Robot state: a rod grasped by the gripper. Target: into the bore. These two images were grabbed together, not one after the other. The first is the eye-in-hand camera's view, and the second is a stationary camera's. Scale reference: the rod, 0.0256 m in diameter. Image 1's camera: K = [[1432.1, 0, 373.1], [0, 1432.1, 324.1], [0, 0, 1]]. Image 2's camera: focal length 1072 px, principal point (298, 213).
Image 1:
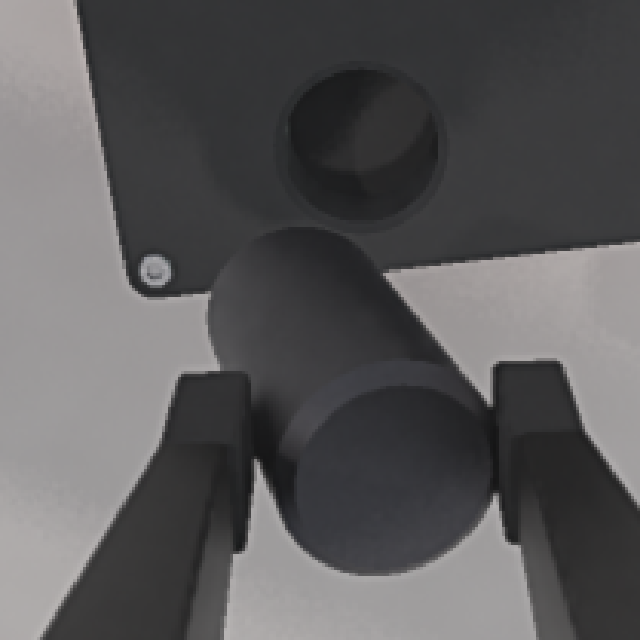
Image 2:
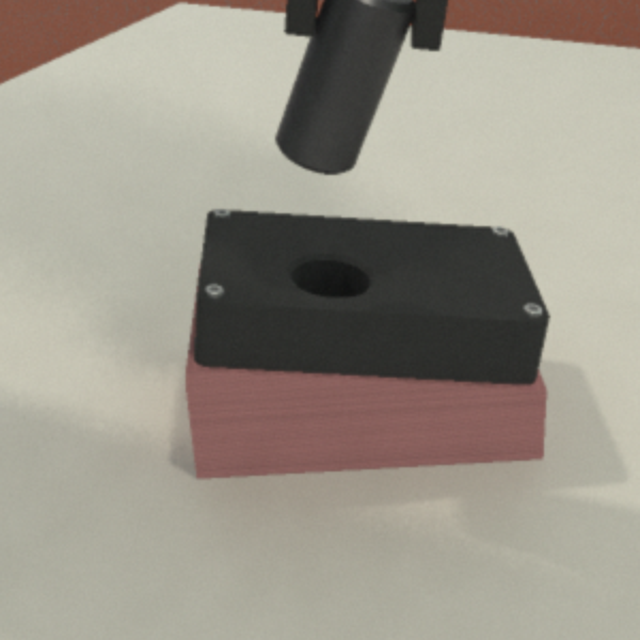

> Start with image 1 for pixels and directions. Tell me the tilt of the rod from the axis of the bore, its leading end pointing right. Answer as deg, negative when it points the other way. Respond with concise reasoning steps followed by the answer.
Leading end at (295, 309)
50 mm back along its center line: (382, 458)
If it were straight, that would be at (272, 457)
The difference has a component of 109.9 px right
At about 9.17 px/mm, that's 109.9 / 9.17 = 12.0 mm
Its tail end leans asin(12.0 / 50) = 14° that way, so its leading end points left
So: -14
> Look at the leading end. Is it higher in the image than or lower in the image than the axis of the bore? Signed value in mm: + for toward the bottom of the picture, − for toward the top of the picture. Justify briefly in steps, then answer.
Leading end at (295, 309), bore at (360, 149)
Gap along the axis ≈ 47.1 mm
Pushed straight in, it lands at (308, 222)
Its miss has a component of 72.7 px toward the bottom of the picture
Scale that way ≈ 5.71 px/mm
Offset = 72.7 / 5.71 = 12.7 mm
So: 12.7
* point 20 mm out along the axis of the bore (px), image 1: (360, 176)
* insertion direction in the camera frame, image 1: [0.00, -0.33, 0.94]
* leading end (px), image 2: (313, 156)
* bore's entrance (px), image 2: (331, 274)
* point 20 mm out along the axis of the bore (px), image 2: (337, 221)
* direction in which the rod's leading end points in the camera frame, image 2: [-0.31, 0.83, 0.45]
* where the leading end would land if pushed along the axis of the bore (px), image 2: (300, 290)
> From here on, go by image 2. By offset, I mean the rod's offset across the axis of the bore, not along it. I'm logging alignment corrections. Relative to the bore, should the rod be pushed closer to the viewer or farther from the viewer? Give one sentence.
It should be pushed farther from the viewer.
